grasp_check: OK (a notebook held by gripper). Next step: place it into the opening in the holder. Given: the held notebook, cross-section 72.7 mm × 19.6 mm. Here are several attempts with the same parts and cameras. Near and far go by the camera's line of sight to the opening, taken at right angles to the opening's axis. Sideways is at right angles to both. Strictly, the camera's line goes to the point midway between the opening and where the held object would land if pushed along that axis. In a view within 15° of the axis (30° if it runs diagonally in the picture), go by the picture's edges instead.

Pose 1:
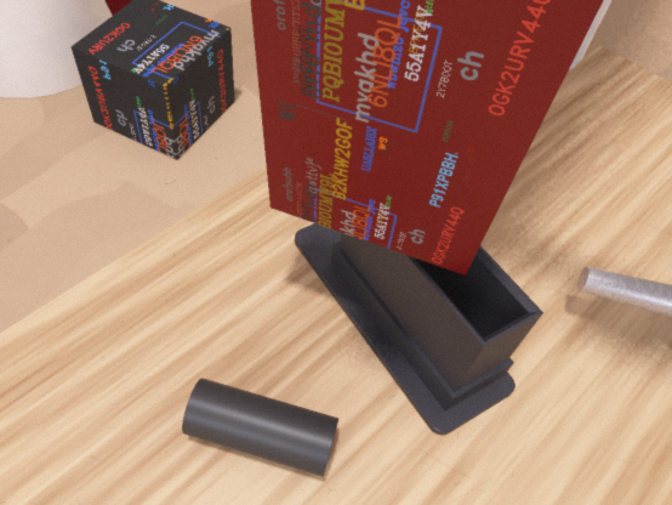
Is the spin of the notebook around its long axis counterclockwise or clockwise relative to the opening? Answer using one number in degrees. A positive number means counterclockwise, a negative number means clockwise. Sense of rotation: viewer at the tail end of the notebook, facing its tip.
37
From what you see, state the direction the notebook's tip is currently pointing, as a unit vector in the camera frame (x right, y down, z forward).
[0.02, 0.45, 0.89]

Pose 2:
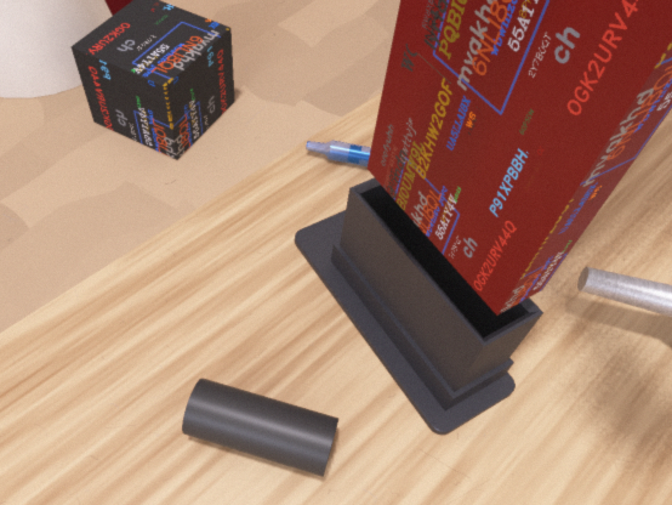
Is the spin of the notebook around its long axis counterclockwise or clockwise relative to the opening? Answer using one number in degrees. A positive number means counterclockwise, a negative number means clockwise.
0
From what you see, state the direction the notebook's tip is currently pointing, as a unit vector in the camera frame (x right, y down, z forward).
[-0.05, 0.55, 0.83]

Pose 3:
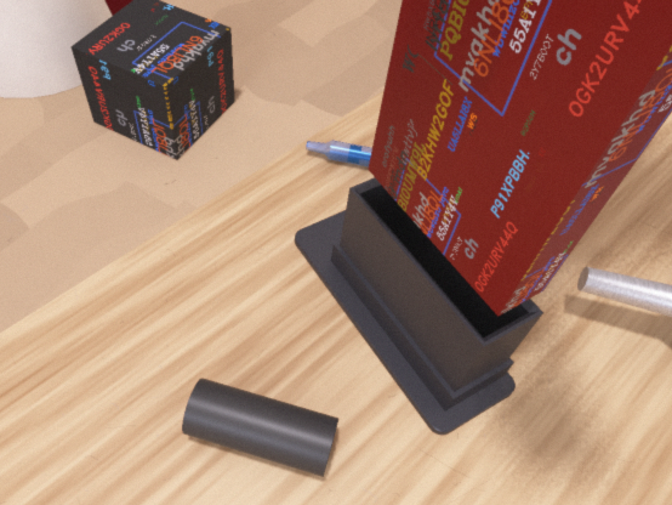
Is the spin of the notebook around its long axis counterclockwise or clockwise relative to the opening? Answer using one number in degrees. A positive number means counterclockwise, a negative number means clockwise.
0
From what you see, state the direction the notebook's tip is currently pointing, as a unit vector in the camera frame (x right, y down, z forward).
[-0.05, 0.55, 0.83]

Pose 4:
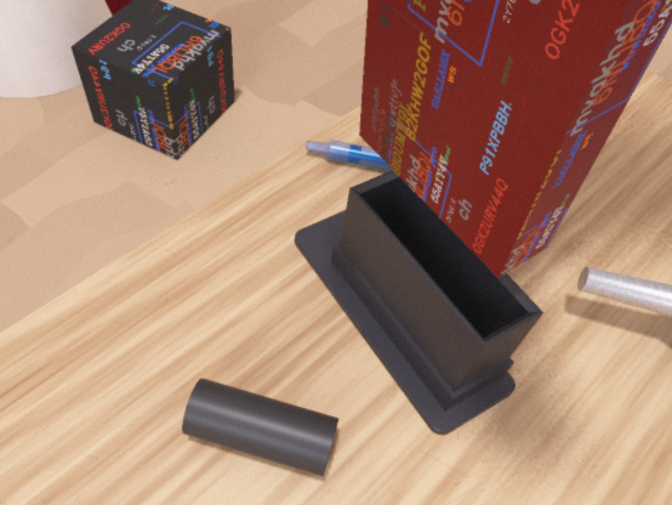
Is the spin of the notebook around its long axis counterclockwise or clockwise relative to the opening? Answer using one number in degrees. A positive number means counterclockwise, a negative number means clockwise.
1
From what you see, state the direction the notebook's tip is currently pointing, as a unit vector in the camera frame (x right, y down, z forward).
[0.04, 0.51, 0.86]

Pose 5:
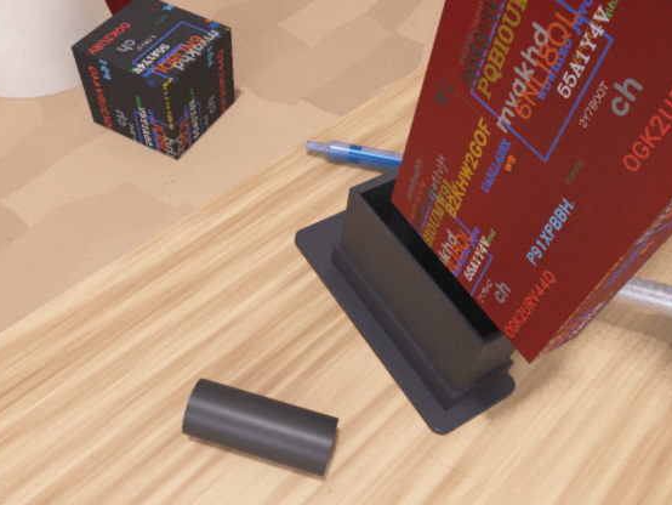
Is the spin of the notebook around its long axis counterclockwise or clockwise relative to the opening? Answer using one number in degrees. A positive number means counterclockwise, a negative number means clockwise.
-1
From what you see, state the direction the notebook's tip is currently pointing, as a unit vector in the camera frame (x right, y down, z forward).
[-0.05, 0.55, 0.84]

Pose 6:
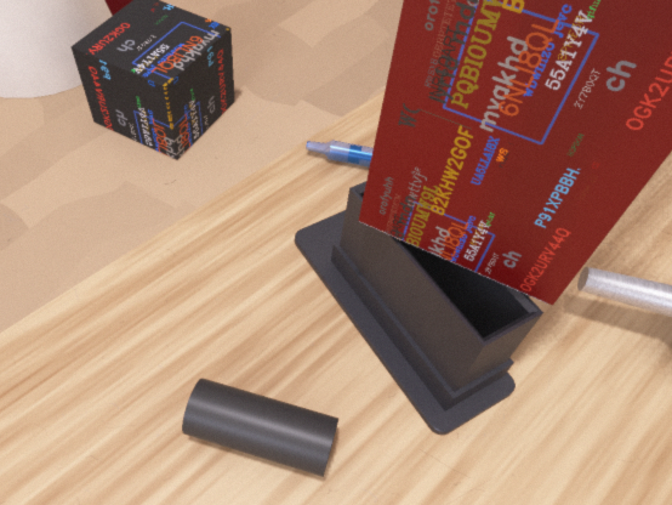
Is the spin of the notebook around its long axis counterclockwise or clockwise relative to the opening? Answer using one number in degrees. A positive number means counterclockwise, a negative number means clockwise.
31
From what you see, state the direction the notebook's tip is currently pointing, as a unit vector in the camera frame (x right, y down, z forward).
[-0.05, 0.55, 0.83]

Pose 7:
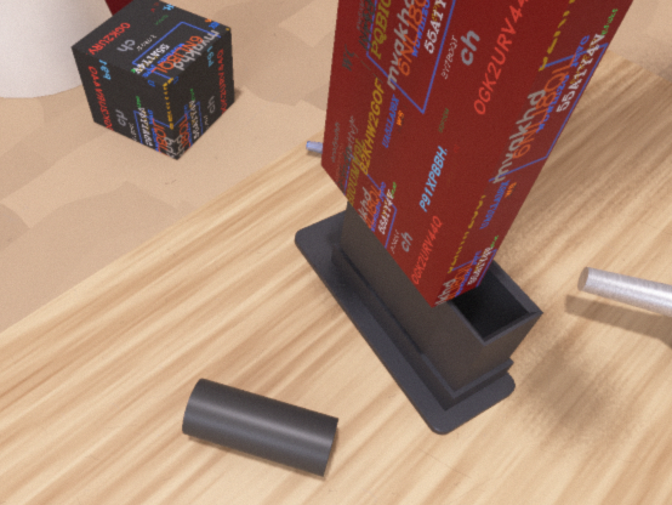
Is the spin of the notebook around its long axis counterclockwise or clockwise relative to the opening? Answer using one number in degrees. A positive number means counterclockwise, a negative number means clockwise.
-2
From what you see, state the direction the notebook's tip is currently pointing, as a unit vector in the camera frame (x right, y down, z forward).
[-0.05, 0.55, 0.83]
